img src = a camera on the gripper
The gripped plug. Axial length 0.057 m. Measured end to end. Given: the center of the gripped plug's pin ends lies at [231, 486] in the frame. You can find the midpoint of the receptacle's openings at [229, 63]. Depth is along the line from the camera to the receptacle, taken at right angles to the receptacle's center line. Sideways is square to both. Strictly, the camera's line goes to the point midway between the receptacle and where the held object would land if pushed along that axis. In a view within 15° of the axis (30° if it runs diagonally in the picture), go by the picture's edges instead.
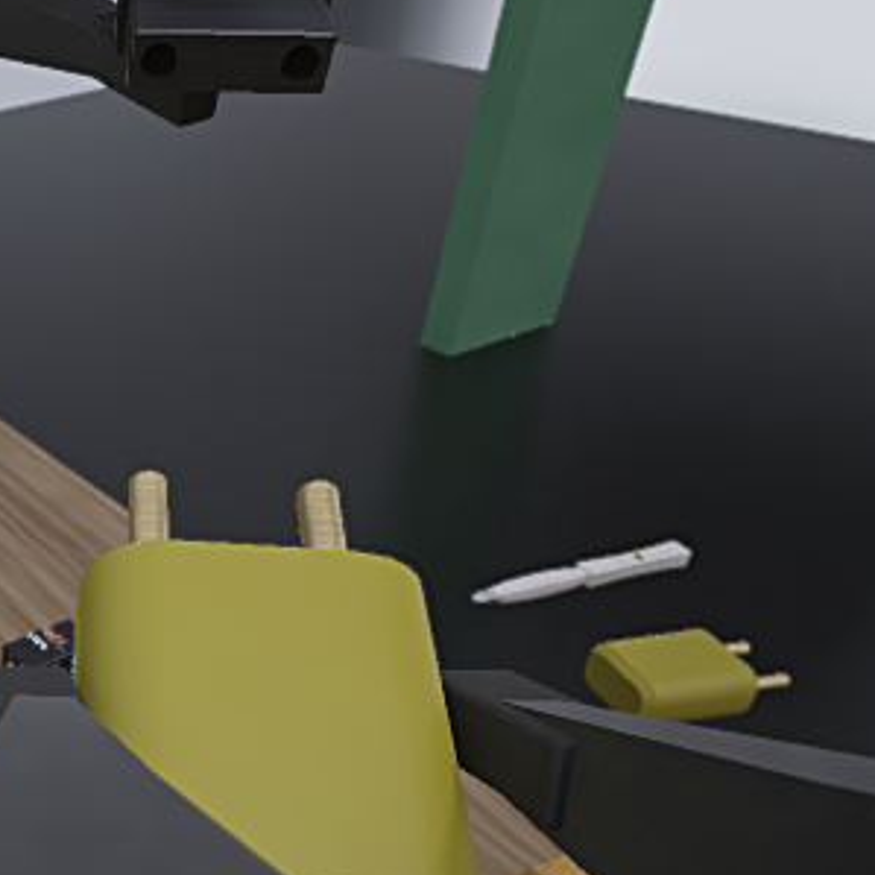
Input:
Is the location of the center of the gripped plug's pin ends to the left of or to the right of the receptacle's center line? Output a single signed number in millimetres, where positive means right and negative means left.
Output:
-7.1
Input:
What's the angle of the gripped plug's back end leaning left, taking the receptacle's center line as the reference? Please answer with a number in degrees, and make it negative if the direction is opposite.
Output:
2
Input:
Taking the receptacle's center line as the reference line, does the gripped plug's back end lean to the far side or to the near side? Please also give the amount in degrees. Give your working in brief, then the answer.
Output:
Tip at [231, 486]
30 mm back along its center line: [248, 701]
If it were straight, that would be at [253, 681]
The difference has a component of 19.9 px to the far side
At about 6.56 px/mm, that's 19.9 / 6.56 = 3.0 mm
Its back end leans asin(3.0 / 30) = 6° that way, so its tip points to the near side
=> Far side, 6°
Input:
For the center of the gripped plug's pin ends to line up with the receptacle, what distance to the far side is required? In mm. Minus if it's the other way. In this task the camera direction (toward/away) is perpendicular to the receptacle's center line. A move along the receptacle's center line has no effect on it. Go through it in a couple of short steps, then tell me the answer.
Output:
Tip at [231, 486], receptacle at [229, 63]
Gap along the axis ≈ 64.4 mm
Pushed straight in, it lands at [199, 218]
Its miss has a component of 141.3 px to the far side
Scale that way ≈ 6.74 px/mm
Offset = 141.3 / 6.74 = 21.0 mm
=> -21.0
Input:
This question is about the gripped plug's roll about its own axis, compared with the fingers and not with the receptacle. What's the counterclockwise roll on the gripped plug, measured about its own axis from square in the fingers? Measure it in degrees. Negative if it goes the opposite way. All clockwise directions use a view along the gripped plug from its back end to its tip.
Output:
1
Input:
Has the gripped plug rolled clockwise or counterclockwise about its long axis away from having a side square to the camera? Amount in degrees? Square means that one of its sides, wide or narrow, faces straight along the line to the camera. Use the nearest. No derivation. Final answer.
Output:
Clockwise, 15°
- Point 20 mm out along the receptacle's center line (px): [240, 125]
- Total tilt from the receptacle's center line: 6°
